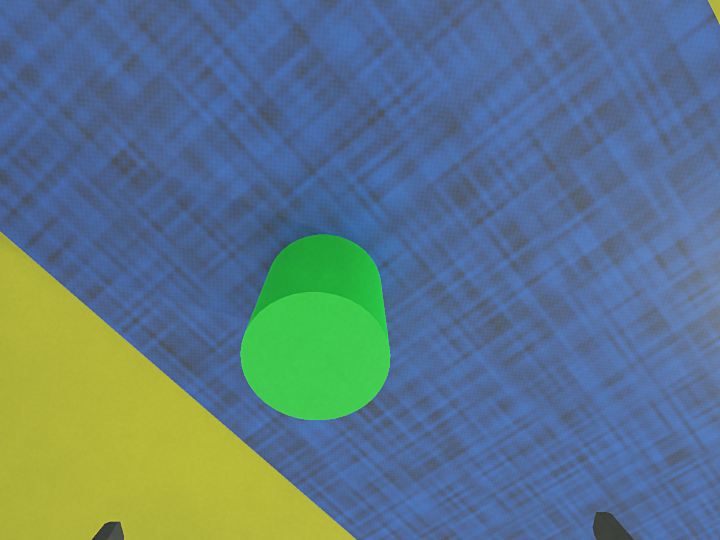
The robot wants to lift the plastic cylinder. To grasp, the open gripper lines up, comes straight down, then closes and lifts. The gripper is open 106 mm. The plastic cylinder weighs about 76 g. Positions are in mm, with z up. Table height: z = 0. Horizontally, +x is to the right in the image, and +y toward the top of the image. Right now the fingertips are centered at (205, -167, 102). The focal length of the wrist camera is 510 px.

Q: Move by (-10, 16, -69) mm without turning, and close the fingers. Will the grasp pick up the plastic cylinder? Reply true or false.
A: true

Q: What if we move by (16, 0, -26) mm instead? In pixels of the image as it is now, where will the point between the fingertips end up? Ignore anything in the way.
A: (416, 443)

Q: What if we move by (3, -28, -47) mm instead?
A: (367, 467)
